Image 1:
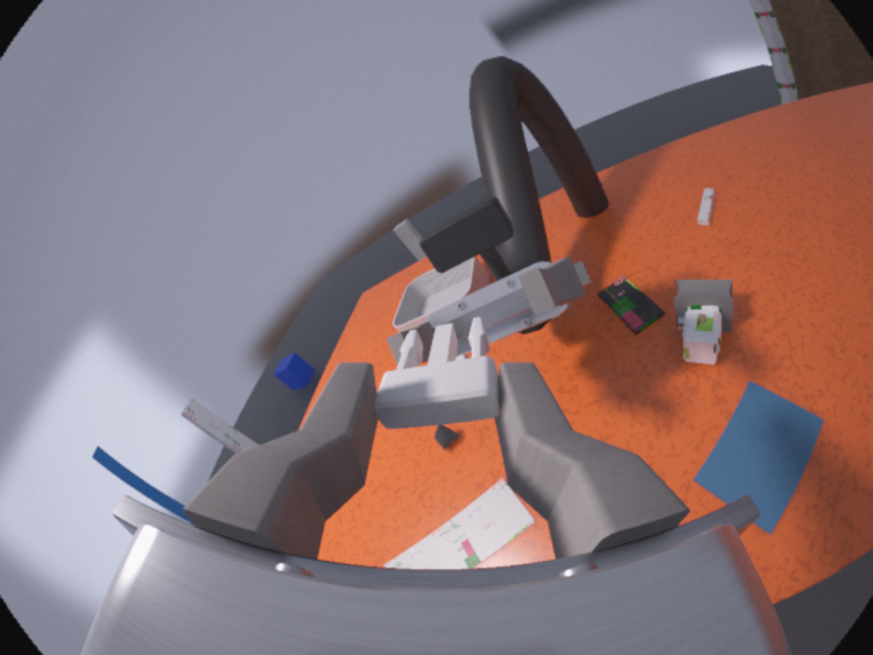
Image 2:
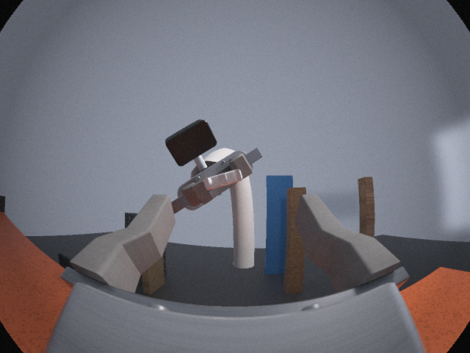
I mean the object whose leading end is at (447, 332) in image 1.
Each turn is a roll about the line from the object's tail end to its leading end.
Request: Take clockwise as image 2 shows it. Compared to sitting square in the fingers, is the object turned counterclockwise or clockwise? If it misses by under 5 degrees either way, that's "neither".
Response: Clockwise
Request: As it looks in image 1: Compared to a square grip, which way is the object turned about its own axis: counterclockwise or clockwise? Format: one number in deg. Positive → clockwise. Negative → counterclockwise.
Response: -17
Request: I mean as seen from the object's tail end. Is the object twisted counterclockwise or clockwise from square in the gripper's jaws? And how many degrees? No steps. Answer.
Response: 17 degrees counterclockwise
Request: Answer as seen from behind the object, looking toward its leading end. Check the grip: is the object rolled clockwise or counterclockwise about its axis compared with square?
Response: Counterclockwise
